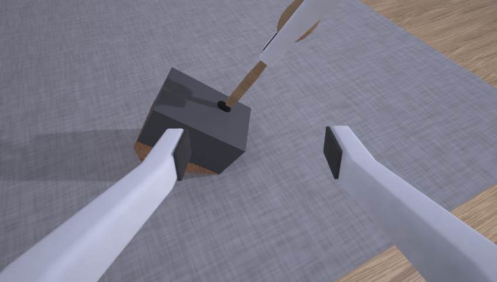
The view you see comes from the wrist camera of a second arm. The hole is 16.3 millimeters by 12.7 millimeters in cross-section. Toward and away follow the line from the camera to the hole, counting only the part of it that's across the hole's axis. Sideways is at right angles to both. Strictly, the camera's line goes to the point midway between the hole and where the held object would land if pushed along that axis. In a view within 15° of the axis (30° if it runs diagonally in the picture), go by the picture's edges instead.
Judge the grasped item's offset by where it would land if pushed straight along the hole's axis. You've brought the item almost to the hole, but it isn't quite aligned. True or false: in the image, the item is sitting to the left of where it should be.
False
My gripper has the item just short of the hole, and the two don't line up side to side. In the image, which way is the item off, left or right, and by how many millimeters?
Right, 2.5 mm
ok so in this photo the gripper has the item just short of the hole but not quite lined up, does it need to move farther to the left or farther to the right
farther to the left
